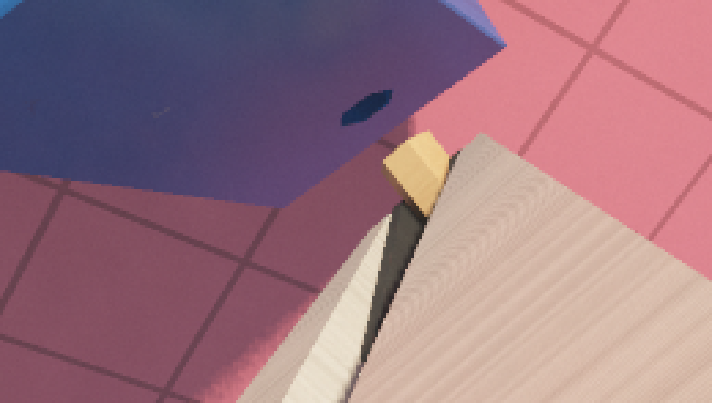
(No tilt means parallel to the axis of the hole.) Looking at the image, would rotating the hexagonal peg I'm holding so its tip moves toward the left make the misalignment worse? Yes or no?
Yes
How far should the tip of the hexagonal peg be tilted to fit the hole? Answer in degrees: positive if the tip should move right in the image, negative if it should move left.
+6°
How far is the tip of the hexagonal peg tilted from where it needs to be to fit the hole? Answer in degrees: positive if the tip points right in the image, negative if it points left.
-6°
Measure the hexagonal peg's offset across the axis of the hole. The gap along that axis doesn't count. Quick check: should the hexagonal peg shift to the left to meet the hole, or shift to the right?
It should shift to the left.
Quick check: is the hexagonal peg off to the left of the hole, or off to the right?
It's off to the right.
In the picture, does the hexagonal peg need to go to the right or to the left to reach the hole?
It needs to go to the left.
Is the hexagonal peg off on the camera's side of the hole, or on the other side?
the camera's side
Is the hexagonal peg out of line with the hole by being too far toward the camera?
Yes
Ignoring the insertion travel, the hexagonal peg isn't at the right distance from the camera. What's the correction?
Move it farther from the camera.
